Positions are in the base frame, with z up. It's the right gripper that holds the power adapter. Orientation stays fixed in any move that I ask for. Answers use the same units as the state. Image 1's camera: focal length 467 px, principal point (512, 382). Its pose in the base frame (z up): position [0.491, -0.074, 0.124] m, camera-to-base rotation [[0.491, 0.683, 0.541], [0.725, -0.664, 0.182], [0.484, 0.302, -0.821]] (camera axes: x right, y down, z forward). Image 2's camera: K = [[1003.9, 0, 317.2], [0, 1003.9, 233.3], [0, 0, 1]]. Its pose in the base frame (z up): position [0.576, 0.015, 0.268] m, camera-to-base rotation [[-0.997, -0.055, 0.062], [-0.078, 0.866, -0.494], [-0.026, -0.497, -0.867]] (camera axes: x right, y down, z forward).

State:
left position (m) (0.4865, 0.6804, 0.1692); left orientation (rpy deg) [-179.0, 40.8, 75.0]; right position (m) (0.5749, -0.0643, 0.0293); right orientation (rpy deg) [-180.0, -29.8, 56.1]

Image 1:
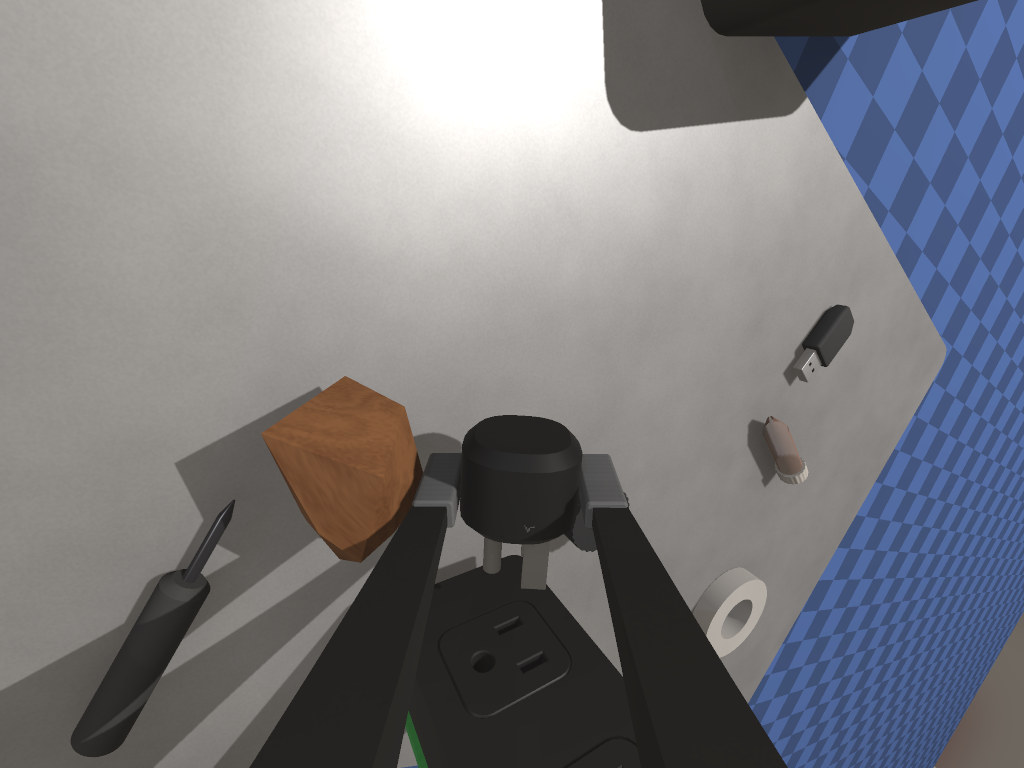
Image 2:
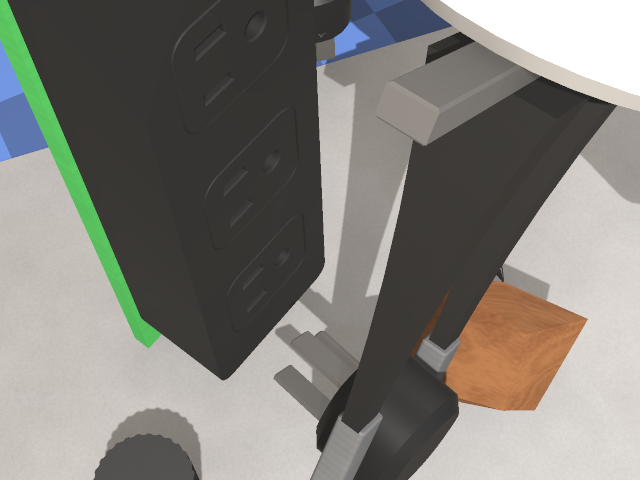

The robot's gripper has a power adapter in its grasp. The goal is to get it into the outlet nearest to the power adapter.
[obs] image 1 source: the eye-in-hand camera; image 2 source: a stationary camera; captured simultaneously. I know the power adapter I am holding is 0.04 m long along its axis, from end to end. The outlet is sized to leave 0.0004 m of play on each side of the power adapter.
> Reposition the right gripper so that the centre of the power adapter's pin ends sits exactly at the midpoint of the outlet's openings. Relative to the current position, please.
(0.0096, -0.0155, 0.0080)

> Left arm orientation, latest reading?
[-179.0, 40.8, 75.0]
